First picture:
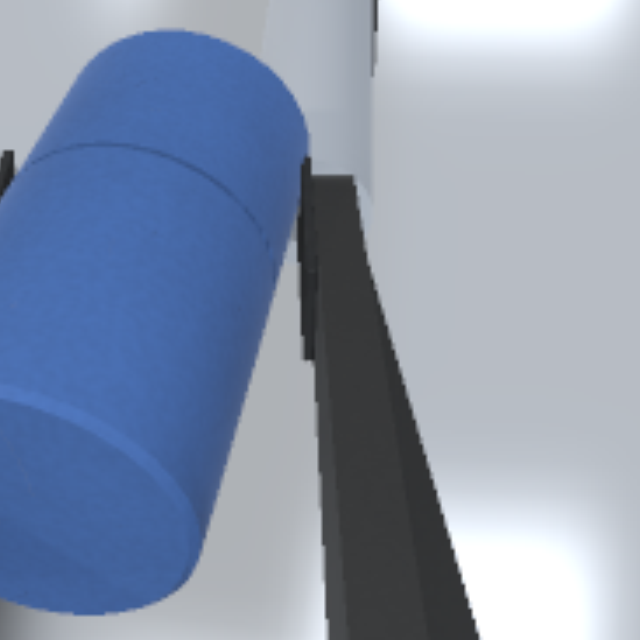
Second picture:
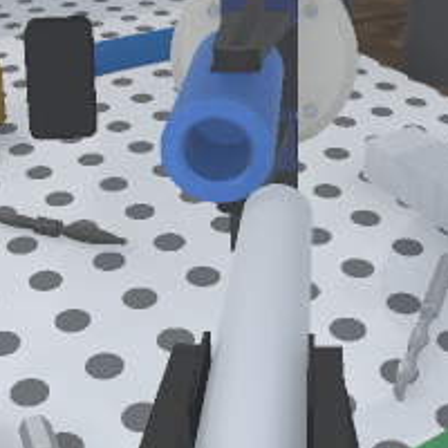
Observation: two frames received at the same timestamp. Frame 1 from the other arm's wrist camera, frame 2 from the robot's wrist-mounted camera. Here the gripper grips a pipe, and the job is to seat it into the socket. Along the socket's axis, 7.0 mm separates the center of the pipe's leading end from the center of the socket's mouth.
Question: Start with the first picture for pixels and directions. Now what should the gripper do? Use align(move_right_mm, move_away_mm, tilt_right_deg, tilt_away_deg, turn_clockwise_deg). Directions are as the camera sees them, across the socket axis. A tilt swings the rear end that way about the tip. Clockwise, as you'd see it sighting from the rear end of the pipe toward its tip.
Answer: align(-14.1, -9.9, 6, -1, 0)
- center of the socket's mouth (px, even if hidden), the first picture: (186, 137)
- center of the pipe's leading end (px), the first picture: (304, 213)
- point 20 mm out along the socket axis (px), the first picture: (227, 43)
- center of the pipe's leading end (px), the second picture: (277, 215)
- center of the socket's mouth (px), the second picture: (216, 153)
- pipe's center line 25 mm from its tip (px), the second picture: (270, 274)
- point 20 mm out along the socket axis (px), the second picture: (205, 200)
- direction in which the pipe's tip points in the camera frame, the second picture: [-0.02, -0.31, 0.95]
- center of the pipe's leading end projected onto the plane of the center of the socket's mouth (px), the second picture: (278, 199)
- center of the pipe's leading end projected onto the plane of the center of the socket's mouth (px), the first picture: (294, 252)
